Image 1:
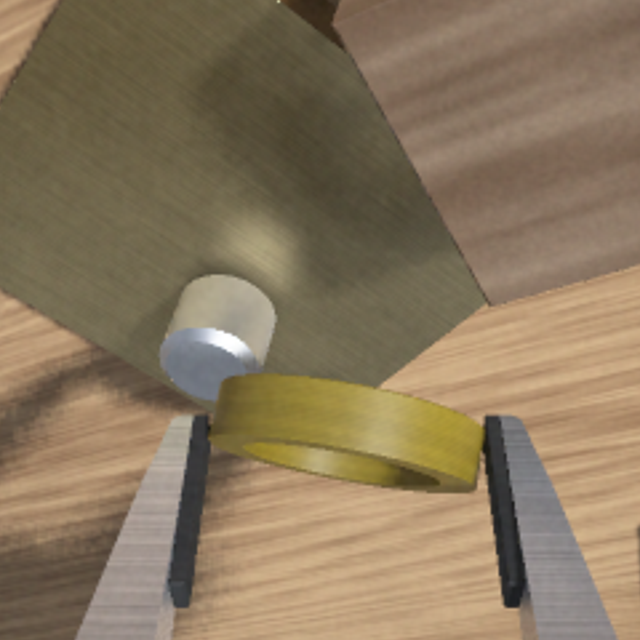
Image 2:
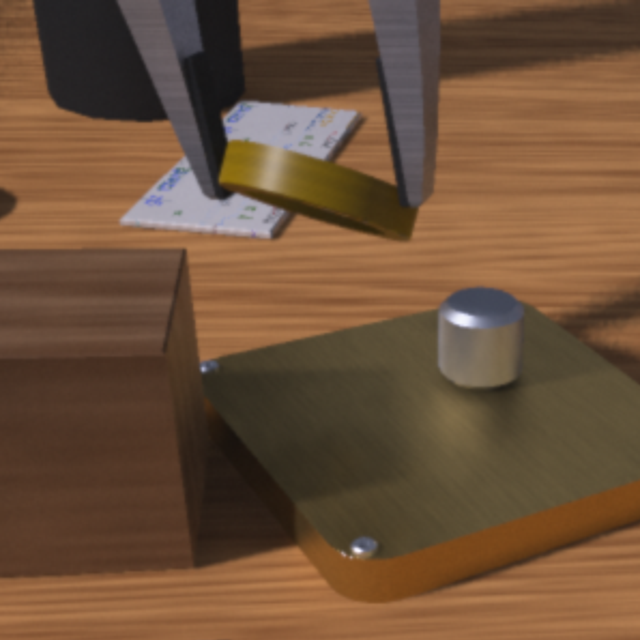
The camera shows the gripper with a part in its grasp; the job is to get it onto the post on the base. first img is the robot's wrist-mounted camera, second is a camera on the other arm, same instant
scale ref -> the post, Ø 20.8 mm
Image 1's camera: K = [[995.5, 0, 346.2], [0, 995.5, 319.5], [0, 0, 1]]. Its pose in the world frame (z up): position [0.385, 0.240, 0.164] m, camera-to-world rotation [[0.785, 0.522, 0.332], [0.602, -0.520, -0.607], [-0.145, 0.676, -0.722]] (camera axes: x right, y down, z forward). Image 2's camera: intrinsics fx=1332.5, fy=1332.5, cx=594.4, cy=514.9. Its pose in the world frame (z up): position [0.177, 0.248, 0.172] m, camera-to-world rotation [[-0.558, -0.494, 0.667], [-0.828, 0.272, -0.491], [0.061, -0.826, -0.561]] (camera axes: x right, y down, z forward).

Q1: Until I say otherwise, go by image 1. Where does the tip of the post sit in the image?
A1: (207, 372)
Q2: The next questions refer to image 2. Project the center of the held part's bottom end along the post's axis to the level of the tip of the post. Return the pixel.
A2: (321, 309)
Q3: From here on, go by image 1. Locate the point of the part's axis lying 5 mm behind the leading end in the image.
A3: (346, 439)
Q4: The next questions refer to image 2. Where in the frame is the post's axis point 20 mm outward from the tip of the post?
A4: (483, 224)
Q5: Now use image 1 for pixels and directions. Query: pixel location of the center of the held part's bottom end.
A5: (351, 409)
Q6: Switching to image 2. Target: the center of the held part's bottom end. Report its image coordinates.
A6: (315, 213)
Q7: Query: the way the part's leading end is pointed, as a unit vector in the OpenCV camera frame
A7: [-0.27, 0.96, 0.08]
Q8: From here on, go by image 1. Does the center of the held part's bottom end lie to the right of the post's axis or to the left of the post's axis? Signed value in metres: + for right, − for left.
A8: 0.0270
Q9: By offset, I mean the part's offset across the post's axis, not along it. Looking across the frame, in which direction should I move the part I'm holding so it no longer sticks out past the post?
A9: To the left.
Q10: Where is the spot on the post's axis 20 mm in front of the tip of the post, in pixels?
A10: (180, 449)
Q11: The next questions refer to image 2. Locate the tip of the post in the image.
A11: (482, 301)
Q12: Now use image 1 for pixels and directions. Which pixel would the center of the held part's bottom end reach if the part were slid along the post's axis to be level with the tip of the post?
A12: (370, 312)
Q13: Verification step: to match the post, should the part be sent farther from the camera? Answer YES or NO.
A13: YES
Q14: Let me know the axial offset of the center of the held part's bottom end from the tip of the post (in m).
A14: 0.0240
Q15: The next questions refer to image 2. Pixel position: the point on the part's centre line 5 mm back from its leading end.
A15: (321, 191)
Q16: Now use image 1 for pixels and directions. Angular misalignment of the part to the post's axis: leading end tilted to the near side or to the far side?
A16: Near side
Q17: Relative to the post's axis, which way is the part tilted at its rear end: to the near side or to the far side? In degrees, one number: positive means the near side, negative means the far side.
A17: -31
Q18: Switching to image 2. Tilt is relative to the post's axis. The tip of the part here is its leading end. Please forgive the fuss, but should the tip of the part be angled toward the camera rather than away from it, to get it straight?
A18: No
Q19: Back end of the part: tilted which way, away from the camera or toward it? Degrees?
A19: Away from the camera, 27°
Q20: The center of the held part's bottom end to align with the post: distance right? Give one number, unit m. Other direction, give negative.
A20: 0.0383
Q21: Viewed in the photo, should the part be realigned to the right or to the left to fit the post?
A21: Right
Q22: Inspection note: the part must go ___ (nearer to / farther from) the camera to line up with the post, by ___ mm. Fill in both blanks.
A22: Farther from, 4.4 mm
